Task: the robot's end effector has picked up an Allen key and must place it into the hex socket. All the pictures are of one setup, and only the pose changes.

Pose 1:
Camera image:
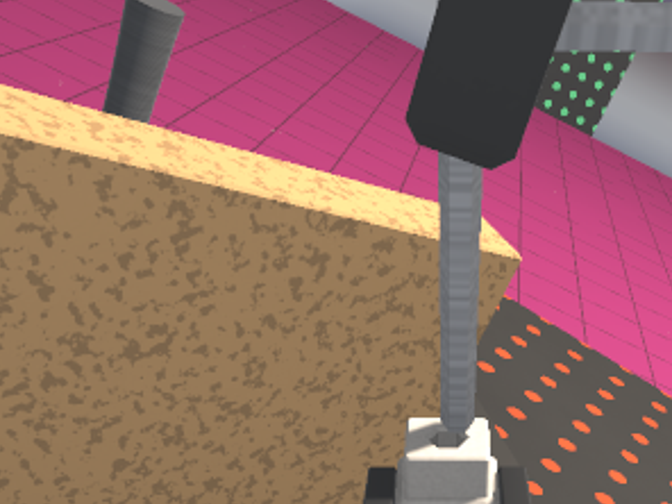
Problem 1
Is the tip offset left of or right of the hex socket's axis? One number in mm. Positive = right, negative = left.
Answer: 1.4
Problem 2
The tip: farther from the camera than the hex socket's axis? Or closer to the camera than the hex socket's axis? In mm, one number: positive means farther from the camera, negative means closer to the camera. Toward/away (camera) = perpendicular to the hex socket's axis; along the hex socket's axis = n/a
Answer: 2.7

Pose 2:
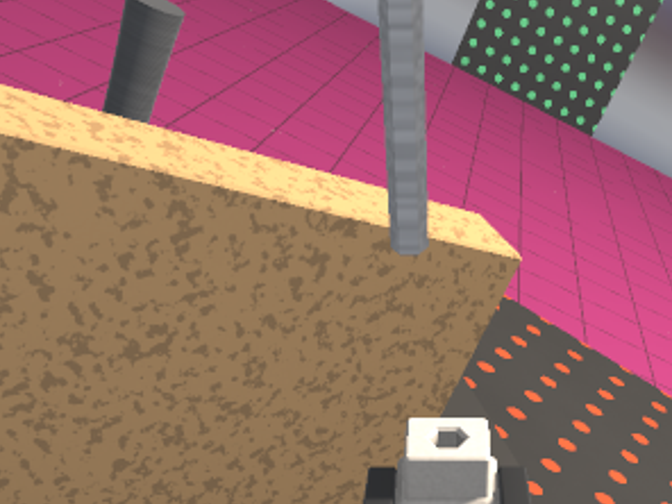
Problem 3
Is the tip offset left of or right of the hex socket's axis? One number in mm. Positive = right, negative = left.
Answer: -4.6
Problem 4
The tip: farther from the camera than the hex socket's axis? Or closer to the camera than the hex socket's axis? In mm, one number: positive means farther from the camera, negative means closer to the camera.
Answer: -0.5

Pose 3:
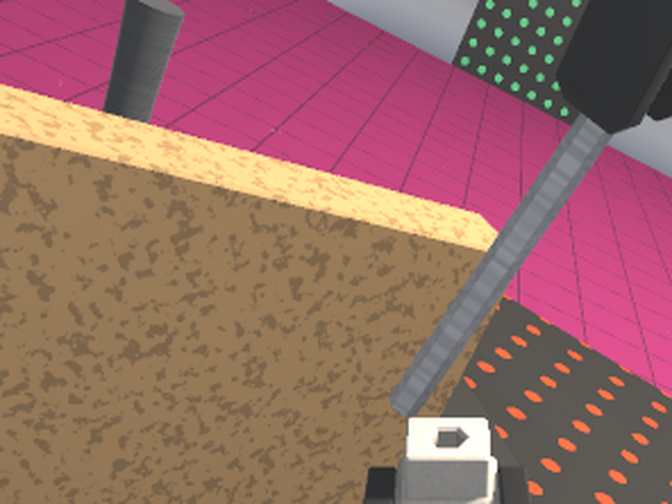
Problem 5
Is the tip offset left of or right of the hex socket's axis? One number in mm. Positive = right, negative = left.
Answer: -6.4
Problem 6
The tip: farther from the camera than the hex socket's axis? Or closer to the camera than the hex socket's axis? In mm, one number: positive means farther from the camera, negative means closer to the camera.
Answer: 3.8

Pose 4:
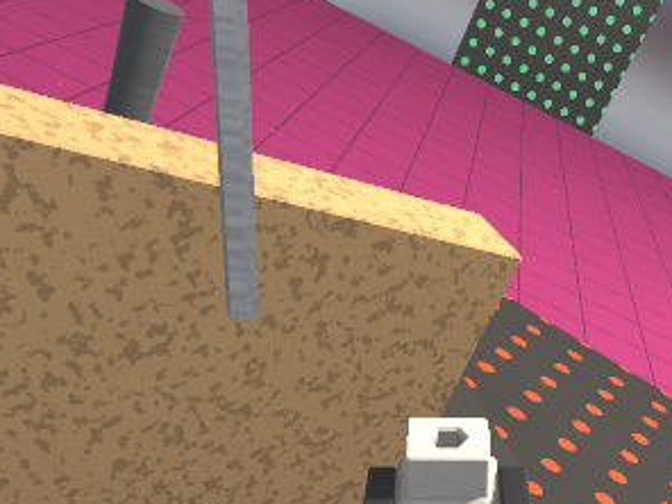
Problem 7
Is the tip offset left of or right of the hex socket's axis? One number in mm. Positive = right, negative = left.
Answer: -27.6
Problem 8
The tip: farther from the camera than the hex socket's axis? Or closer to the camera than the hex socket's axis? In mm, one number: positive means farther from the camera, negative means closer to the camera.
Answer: 16.9

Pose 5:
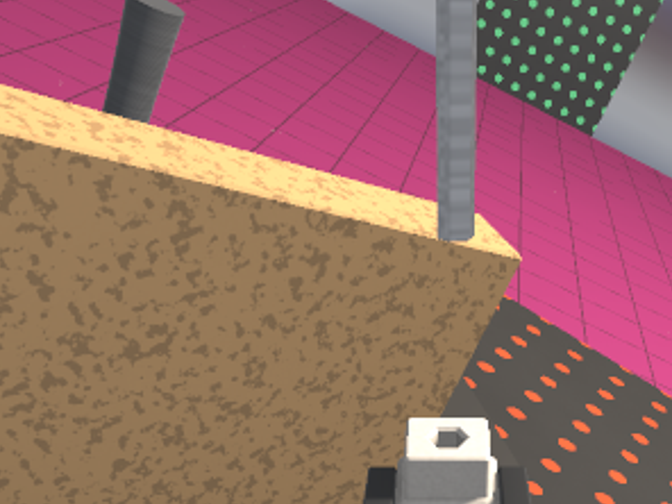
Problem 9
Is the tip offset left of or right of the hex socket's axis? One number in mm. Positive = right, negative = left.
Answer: 1.0
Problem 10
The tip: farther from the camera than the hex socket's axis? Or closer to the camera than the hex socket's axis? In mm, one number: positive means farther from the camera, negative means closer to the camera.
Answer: -0.8
